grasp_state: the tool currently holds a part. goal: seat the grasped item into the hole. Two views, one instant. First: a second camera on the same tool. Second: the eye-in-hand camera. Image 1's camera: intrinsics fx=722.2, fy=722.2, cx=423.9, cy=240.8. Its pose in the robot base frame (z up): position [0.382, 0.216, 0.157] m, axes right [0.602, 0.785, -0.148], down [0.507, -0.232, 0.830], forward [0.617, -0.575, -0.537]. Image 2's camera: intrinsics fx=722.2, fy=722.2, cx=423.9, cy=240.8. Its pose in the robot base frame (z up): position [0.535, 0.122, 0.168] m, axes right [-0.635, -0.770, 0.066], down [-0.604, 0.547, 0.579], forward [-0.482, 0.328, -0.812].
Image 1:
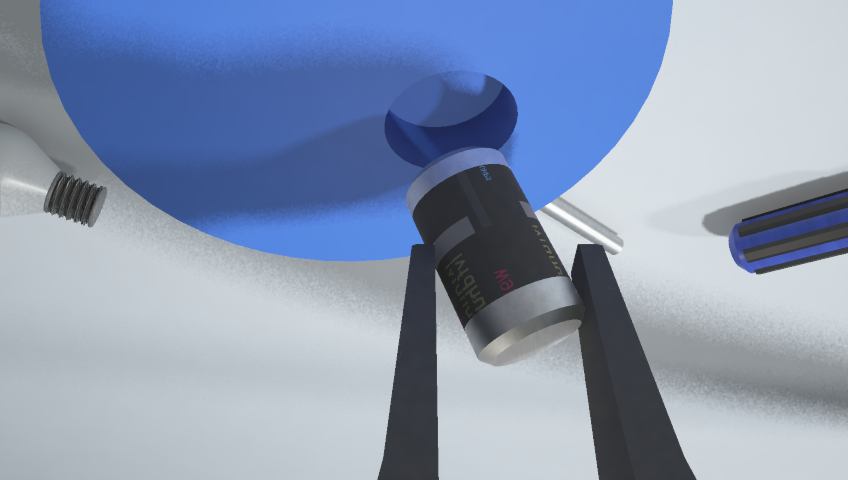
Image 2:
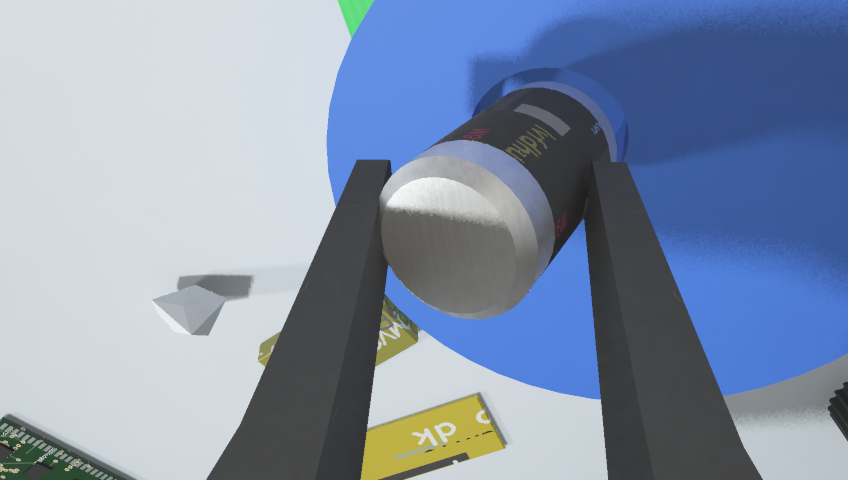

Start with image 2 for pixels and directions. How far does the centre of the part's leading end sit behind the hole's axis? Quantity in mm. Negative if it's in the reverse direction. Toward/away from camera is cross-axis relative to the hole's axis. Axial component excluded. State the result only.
-5.2

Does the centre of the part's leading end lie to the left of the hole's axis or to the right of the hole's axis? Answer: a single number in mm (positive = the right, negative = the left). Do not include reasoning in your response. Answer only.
1.0

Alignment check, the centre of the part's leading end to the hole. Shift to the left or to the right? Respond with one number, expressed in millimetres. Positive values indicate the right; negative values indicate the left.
-1.0

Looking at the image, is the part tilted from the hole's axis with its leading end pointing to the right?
Yes

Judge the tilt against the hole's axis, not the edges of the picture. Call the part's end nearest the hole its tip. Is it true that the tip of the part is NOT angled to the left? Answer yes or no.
yes

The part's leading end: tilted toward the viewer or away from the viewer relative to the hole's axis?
Away
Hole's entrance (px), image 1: (451, 123)
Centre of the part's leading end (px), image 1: (451, 174)
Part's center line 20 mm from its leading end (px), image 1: (491, 254)
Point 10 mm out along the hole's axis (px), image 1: (458, 157)
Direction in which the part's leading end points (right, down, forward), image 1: [-0.39, -0.84, 0.39]
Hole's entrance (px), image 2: (546, 140)
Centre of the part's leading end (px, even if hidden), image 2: (552, 145)
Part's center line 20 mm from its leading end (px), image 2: (507, 188)
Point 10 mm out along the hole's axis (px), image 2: (542, 170)
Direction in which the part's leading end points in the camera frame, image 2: [0.47, -0.42, 0.78]
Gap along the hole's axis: 9.8 mm
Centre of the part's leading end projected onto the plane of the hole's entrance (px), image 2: (555, 116)
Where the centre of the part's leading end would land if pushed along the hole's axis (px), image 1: (445, 141)
